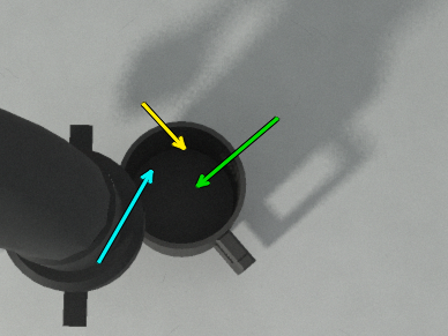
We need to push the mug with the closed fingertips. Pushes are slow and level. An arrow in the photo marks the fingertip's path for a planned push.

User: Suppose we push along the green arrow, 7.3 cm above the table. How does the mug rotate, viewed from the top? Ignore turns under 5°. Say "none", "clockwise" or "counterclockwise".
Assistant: none
